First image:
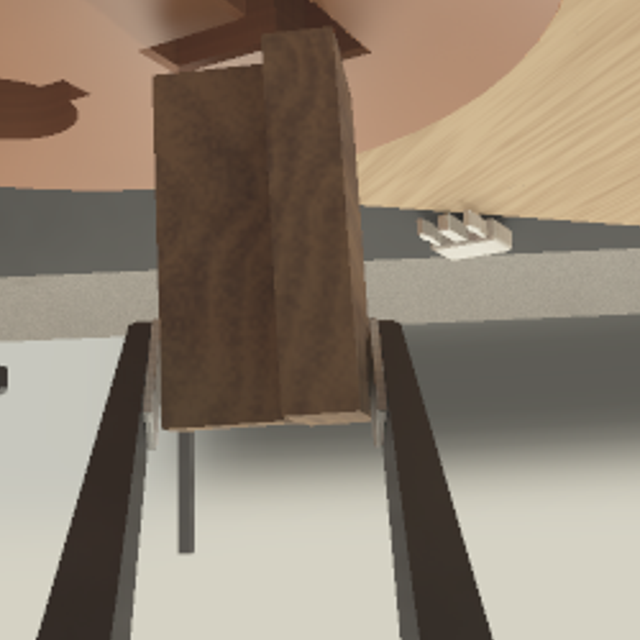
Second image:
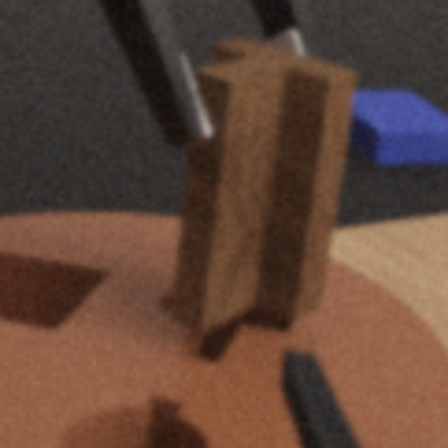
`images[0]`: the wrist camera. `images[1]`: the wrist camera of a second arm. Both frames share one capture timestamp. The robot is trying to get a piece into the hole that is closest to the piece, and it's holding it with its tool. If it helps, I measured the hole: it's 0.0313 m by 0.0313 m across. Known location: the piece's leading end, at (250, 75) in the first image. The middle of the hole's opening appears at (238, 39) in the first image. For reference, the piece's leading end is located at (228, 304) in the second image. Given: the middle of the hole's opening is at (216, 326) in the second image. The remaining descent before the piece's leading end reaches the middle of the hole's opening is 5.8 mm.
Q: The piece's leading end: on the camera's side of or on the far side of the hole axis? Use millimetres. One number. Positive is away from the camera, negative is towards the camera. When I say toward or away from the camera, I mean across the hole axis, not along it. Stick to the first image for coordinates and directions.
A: 2
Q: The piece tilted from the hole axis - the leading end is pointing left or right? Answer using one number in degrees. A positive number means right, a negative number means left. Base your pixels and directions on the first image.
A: -1.6
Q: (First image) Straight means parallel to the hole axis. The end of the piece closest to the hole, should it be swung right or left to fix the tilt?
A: It should be swung right.
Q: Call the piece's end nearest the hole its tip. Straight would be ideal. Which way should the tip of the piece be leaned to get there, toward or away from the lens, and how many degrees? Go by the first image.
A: Away from the lens, 2.8°
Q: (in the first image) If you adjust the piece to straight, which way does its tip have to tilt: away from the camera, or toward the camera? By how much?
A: Away from the camera, 2.8 degrees
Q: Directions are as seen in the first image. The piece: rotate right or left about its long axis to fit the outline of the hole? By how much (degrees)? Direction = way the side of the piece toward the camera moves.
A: Left, 21.5 degrees
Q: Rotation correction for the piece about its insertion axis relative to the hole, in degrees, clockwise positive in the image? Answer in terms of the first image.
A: -21.5
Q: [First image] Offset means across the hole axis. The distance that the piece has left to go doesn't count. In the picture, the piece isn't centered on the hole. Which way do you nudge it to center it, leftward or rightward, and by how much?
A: Leftward, 2 mm
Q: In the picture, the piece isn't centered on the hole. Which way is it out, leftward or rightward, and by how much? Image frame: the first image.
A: Rightward, 2 mm
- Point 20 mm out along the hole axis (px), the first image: (240, 152)
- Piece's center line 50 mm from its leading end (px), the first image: (266, 376)
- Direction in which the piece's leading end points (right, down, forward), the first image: [-0.06, -0.97, 0.22]
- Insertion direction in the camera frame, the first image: [-0.04, -0.96, 0.27]
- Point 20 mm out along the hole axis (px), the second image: (221, 247)
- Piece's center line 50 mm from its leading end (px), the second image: (254, 96)
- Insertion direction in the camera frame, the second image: [0.00, 0.91, 0.41]
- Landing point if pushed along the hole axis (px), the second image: (226, 326)
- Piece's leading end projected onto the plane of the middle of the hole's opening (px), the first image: (249, 43)
